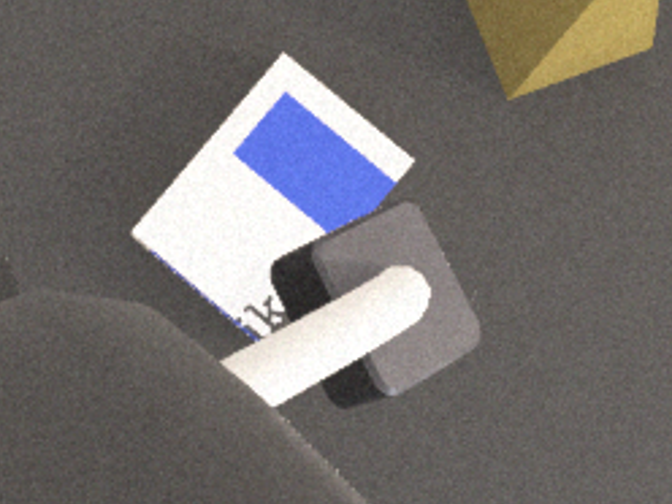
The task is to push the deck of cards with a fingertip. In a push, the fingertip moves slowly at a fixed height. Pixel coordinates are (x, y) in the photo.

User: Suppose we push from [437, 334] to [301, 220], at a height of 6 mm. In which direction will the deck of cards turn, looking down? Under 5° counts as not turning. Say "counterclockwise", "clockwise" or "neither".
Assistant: neither
